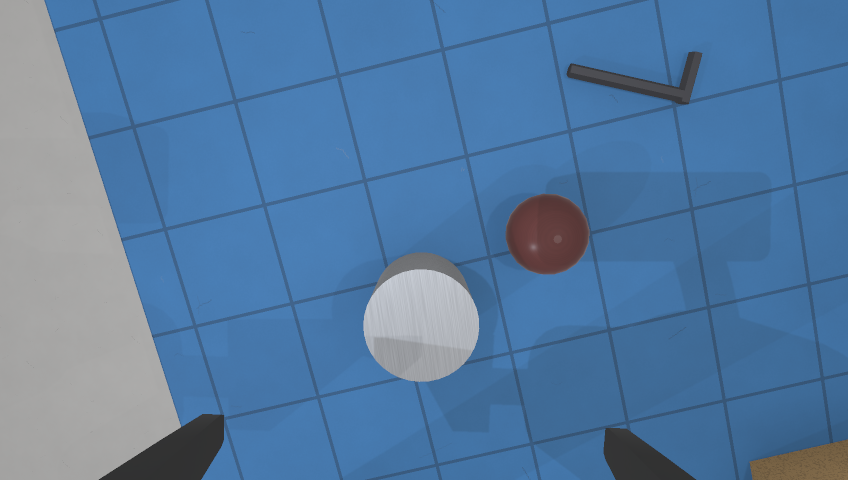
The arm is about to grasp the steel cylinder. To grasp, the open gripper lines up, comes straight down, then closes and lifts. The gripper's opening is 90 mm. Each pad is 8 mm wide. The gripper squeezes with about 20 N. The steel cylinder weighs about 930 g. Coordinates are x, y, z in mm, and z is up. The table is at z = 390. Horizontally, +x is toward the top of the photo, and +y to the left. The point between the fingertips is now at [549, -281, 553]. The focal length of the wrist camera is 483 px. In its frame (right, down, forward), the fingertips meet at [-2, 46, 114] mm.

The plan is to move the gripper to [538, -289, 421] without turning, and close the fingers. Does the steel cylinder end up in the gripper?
Yes.

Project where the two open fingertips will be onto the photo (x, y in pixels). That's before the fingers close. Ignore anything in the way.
[345, 316] and [521, 322]

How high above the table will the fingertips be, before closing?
31 mm

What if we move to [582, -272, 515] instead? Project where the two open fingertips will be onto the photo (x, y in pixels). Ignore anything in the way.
[238, 262] and [531, 272]

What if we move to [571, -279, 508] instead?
[271, 290] and [548, 300]

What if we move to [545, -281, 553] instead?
[224, 442] and [603, 455]

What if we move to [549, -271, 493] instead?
[262, 341] and [512, 350]

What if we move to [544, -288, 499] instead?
[307, 360] and [564, 369]
